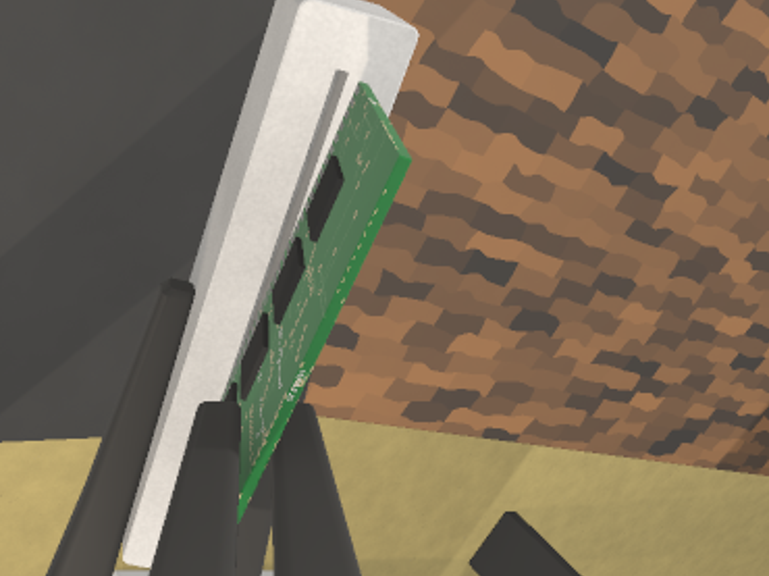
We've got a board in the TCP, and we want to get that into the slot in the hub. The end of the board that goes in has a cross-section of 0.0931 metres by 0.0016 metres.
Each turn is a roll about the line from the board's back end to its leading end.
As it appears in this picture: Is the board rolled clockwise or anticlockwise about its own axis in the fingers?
Clockwise

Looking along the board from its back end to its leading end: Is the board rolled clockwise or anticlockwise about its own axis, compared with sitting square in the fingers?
Clockwise

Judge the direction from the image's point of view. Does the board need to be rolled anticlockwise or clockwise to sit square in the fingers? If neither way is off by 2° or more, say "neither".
Anticlockwise

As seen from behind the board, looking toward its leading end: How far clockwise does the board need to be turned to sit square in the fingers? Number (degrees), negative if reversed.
-21
